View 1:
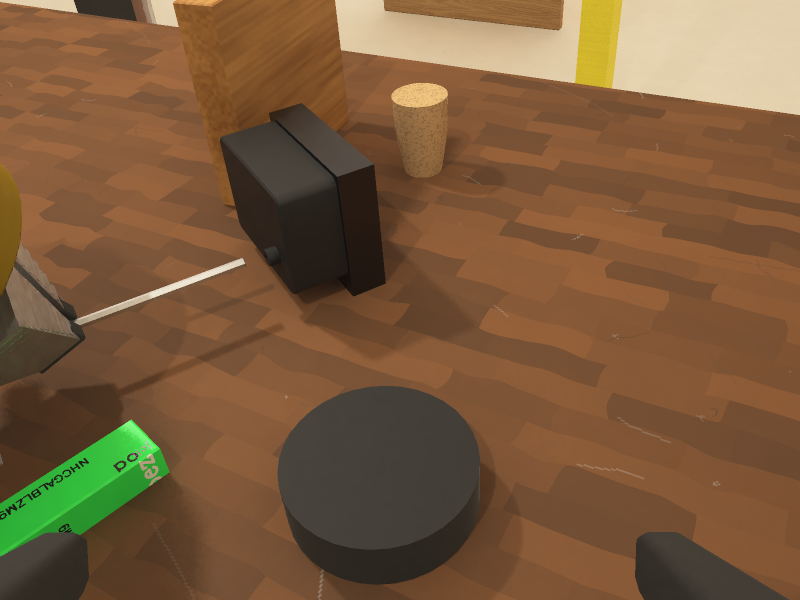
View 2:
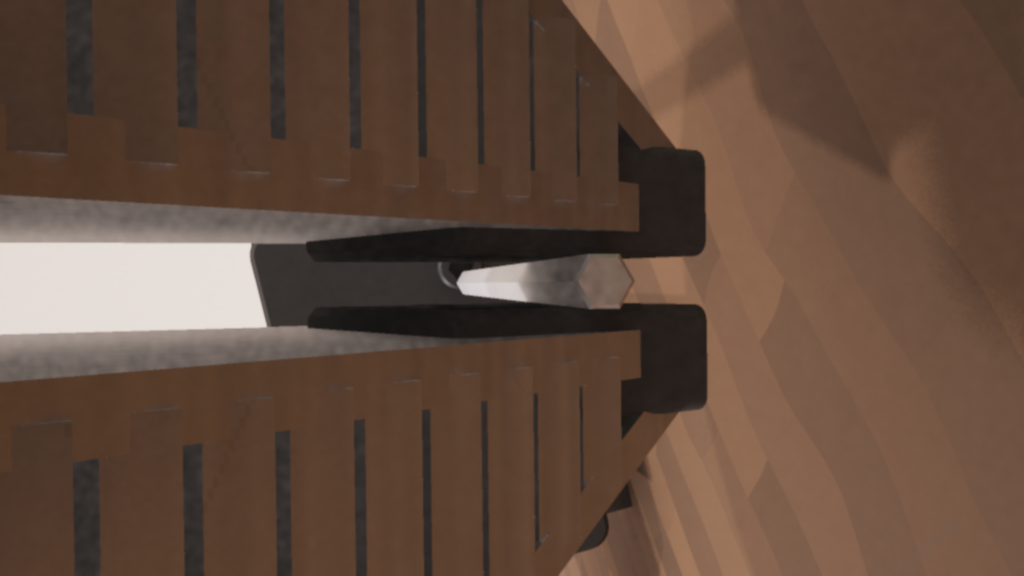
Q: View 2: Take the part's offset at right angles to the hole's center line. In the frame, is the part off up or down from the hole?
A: down
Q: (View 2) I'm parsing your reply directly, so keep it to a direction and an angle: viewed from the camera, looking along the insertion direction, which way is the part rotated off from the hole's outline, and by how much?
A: clockwise 13°
